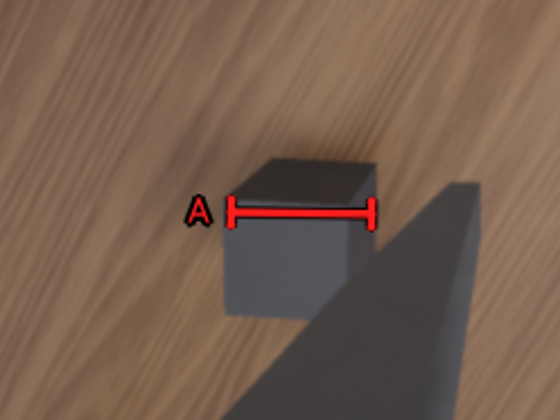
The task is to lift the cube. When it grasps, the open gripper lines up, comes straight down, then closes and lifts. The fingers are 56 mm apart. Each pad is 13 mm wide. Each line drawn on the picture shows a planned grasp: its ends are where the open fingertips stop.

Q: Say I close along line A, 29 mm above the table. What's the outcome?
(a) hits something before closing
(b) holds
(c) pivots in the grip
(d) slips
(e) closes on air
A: b
